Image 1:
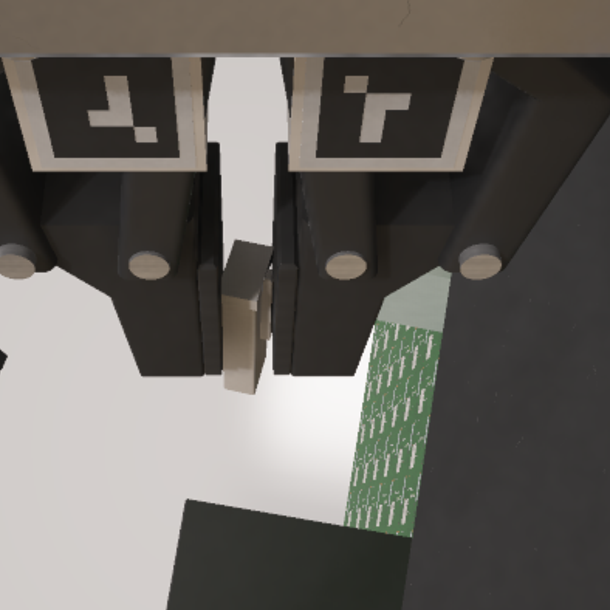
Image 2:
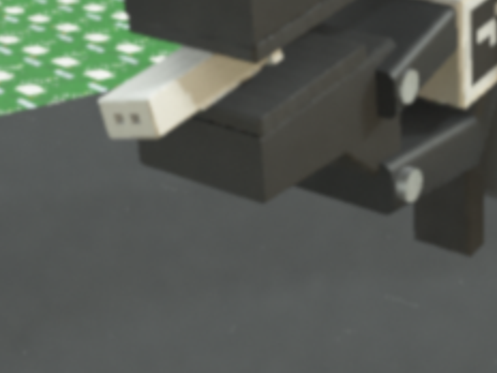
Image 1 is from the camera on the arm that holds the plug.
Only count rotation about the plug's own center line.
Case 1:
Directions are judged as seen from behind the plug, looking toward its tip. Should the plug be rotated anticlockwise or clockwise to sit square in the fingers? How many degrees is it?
Anticlockwise, 14.4°
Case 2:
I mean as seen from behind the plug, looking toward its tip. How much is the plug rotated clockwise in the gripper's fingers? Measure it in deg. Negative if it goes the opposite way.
14.4
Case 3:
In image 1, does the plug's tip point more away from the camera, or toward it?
Away
